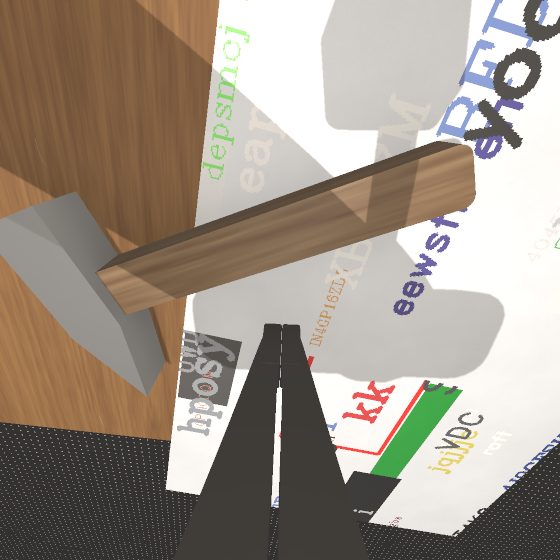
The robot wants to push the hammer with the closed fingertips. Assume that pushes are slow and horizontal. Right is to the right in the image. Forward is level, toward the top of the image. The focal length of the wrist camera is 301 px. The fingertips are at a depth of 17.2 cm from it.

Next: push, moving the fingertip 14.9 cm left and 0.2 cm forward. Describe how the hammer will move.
It slides, and turns clockwise by about 60° (seen from above).

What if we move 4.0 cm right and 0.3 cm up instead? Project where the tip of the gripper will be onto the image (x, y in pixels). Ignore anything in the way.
(353, 340)
